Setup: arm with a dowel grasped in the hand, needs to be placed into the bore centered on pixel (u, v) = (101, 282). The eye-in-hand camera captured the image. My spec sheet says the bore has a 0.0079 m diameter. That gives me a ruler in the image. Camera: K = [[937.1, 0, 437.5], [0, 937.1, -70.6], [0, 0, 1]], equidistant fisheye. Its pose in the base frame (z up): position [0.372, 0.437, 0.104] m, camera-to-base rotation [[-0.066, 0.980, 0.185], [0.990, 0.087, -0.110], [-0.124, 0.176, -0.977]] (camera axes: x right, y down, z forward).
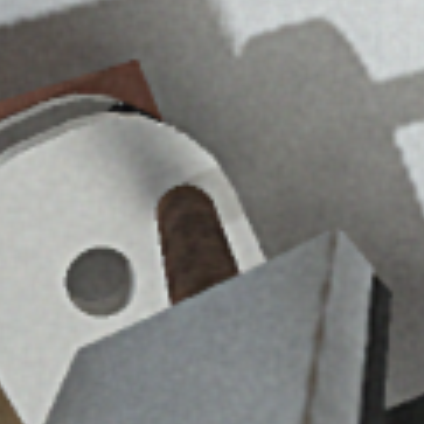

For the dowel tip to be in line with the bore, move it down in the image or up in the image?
down

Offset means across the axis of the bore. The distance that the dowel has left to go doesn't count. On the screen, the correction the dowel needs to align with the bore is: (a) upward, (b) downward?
(b) downward

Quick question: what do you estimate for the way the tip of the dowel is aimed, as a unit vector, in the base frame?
[0.20, -0.43, -0.88]

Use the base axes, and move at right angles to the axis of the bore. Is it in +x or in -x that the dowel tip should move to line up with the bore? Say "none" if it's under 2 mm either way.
+x

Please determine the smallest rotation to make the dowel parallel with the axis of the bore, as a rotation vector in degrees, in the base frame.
[-11, -4, -1]

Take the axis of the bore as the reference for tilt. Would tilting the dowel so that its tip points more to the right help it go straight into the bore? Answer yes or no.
no

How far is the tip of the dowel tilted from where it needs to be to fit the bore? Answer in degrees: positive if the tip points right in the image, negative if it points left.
+12°

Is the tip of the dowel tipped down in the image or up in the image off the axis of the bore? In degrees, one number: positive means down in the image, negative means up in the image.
-4

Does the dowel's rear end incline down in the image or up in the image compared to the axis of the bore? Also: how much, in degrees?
down, 4°

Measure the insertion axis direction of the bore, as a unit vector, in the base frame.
[0.25, -0.59, -0.76]

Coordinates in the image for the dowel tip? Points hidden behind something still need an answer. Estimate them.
[186, 213]

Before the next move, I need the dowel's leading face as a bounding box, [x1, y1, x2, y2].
[155, 184, 216, 242]

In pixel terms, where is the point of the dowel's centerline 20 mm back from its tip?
[203, 278]

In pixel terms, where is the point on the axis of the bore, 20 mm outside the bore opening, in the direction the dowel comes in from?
[144, 346]

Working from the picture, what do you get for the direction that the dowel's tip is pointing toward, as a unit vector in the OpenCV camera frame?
[-0.33, 0.01, 0.94]

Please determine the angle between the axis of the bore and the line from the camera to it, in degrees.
20°

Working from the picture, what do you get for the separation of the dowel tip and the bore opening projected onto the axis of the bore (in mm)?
1 mm

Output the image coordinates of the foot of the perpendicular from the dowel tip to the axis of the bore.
[103, 284]

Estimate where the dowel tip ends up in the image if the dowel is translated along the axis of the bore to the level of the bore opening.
[184, 212]

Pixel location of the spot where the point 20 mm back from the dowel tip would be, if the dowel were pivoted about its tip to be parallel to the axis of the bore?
[247, 261]

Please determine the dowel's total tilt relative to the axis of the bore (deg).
12°
